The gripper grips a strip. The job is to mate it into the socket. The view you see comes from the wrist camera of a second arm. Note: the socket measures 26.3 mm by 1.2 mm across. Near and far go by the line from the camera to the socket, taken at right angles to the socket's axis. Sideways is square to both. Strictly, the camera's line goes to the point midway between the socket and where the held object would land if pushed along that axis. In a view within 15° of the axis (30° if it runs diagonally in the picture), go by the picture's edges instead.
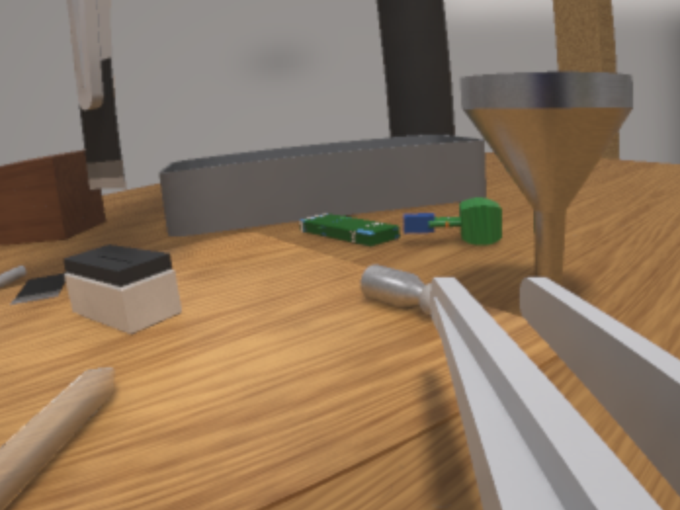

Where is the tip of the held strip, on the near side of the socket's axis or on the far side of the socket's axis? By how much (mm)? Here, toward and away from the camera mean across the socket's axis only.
Unclear from this view: somewhere between 7.0 mm to the near side and 8.0 mm to the far side. I'd look again from closer, or from another side.
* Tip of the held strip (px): (107, 188)
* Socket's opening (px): (114, 258)
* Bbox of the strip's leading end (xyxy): [90, 188, 125, 189]
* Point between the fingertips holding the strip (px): (97, 107)
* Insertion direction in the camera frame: [0.08, 0.96, 0.28]
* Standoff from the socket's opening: 27.4 mm
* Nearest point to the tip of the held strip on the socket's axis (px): (102, 188)
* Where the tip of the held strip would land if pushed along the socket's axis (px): (119, 260)
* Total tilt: 0 degrees
